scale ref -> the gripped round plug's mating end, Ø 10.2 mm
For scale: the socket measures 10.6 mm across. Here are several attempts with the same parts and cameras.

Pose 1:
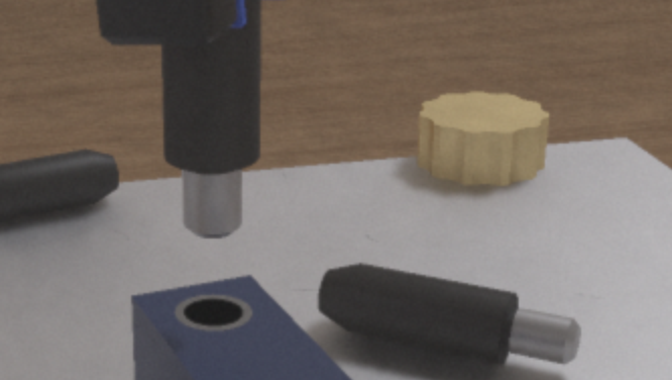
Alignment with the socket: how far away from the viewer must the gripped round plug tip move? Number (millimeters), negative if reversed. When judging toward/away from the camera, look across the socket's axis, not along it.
0
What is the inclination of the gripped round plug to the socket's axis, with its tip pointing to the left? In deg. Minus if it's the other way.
0
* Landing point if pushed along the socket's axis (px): (213, 312)
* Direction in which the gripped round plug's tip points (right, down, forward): [0.08, 0.92, 0.38]

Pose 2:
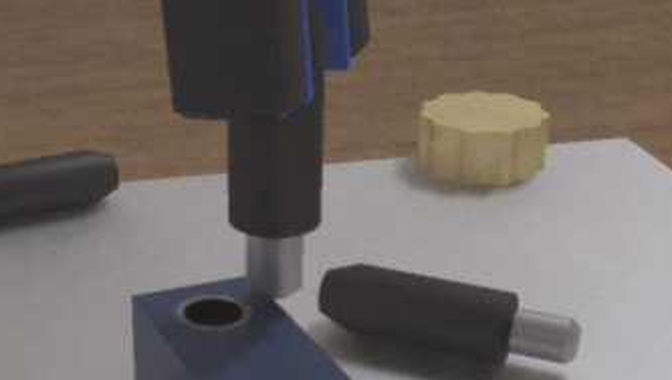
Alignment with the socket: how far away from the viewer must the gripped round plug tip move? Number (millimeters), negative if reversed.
-6
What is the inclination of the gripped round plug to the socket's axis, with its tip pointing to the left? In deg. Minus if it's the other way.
0
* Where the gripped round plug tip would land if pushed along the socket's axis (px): (273, 298)
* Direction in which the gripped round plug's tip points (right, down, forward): [0.08, 0.92, 0.38]

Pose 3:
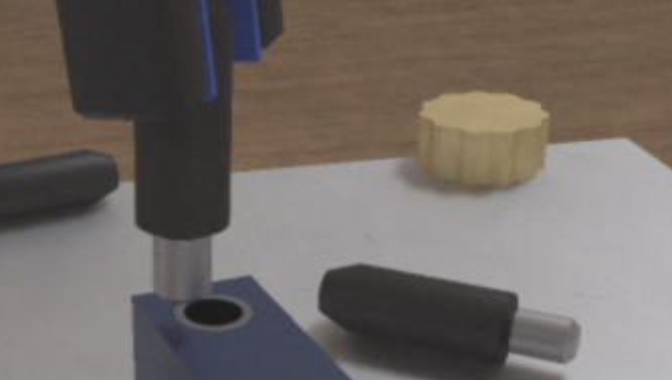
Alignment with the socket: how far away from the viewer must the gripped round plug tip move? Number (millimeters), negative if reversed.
+5
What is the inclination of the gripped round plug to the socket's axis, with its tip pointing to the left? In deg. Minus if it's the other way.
+1
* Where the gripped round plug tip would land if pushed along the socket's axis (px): (182, 325)
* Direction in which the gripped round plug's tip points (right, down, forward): [0.05, 0.94, 0.35]

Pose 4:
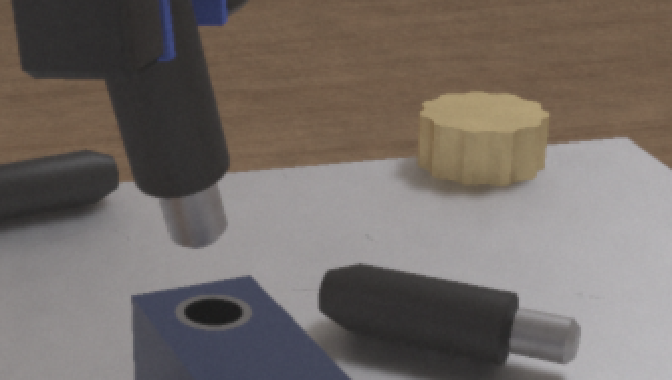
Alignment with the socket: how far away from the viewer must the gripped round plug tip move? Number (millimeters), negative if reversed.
+4
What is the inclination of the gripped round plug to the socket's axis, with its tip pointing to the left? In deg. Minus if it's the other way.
-12
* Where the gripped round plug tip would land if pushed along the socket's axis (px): (201, 323)
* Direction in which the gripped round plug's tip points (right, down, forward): [0.30, 0.80, 0.52]

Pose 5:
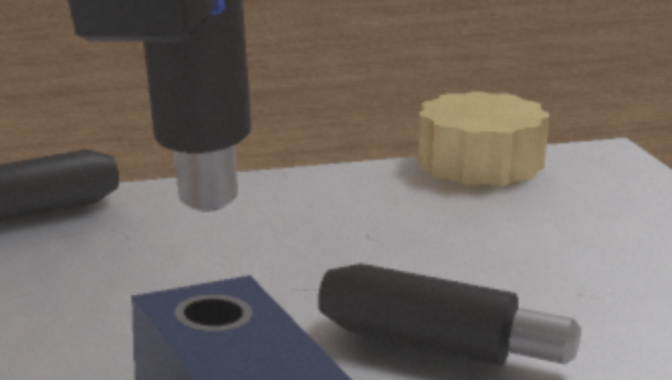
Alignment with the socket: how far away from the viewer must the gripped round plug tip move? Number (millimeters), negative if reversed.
+1
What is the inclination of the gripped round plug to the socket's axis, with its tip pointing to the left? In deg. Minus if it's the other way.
-4
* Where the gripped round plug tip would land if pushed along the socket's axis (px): (210, 316)
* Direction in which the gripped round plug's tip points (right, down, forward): [0.16, 0.85, 0.50]

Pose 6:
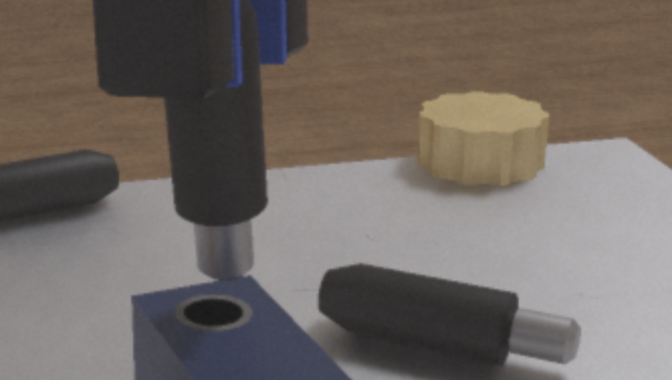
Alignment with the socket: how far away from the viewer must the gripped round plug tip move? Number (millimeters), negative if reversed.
-5
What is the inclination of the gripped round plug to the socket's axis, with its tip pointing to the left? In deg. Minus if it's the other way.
-4
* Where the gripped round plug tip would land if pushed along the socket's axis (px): (226, 300)
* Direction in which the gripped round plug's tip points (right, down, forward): [0.15, 0.87, 0.47]

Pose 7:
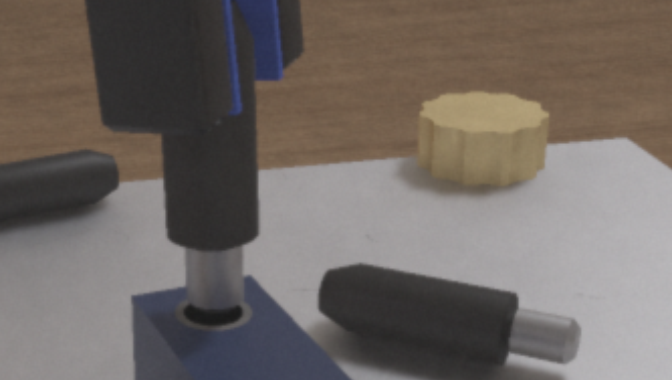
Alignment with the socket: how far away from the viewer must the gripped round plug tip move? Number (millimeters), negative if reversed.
-1
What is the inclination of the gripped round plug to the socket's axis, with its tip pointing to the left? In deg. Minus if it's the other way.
-2
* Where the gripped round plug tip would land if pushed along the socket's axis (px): (215, 308)
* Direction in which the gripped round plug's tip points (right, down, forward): [0.10, 0.94, 0.33]

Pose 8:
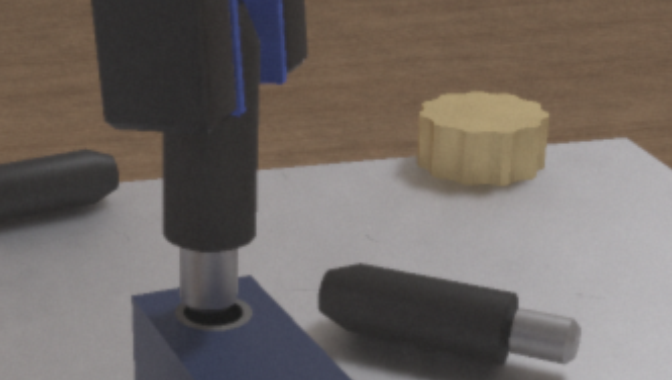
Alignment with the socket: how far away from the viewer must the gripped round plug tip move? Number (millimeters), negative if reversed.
-1
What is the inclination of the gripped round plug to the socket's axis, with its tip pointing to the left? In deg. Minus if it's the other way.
+1
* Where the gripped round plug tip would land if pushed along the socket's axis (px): (208, 309)
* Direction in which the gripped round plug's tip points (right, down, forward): [0.06, 0.93, 0.37]
